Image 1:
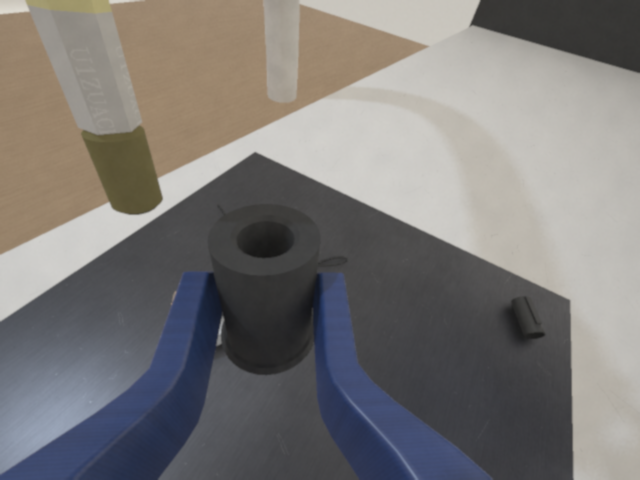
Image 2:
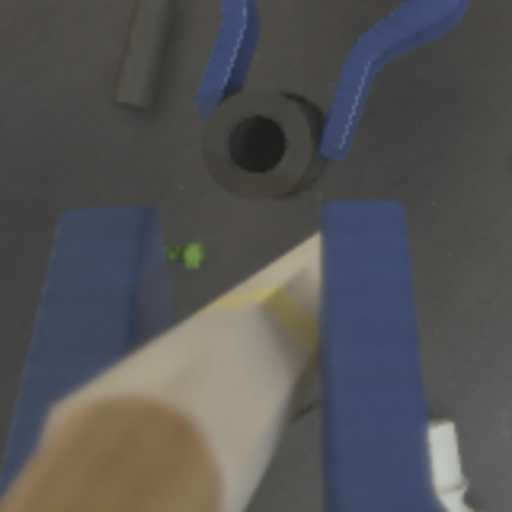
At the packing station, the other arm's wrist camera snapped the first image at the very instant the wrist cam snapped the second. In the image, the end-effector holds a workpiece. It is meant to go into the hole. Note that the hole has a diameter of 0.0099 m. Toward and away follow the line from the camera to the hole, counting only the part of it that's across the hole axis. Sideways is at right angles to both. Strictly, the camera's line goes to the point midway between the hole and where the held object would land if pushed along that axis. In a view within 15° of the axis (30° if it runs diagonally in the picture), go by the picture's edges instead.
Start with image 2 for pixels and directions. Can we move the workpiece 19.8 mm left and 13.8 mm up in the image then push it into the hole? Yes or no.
Yes. It's already straight, so go ahead.
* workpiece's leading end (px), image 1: (139, 205)
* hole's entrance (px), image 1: (265, 234)
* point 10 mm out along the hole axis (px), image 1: (263, 182)
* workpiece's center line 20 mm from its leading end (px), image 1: (97, 82)
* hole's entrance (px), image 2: (256, 144)
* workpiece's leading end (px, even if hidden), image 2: (372, 226)
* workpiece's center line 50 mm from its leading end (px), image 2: (341, 259)
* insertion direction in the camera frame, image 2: [0.00, 0.06, 1.00]
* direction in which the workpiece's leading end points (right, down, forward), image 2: [0.02, 0.06, 1.00]
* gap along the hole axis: 0.2 mm
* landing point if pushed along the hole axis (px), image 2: (372, 226)
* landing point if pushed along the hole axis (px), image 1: (139, 206)
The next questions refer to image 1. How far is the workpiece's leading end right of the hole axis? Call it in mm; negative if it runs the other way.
-19.2
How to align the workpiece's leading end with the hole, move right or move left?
right
